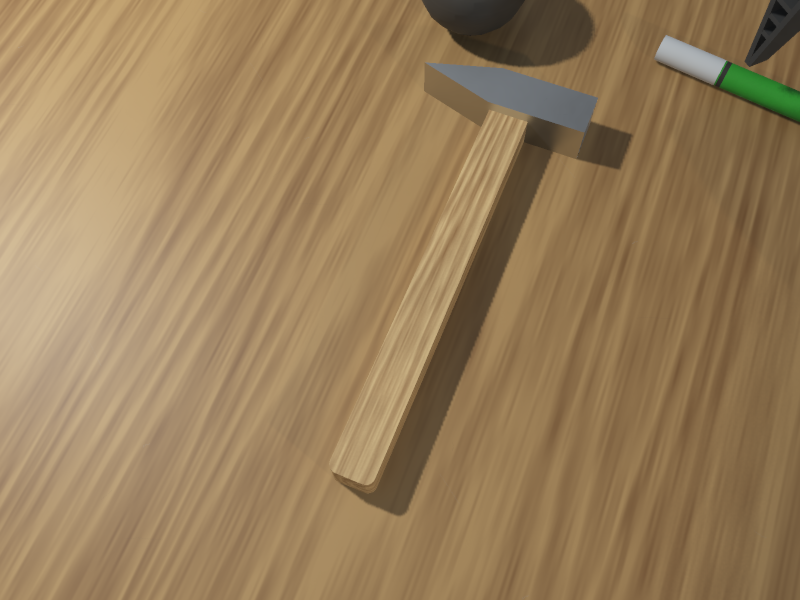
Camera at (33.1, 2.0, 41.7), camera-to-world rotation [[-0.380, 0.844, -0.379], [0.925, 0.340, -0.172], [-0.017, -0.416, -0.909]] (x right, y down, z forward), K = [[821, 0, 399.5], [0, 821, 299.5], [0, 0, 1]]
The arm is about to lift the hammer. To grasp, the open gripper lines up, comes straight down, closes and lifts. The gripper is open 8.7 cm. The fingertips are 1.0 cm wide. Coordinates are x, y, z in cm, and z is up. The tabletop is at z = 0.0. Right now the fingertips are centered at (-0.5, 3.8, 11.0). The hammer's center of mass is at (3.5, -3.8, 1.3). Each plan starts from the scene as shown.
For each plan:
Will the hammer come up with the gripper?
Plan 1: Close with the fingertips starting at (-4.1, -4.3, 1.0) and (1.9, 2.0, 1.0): No.
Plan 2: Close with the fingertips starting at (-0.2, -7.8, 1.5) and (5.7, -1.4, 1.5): No.
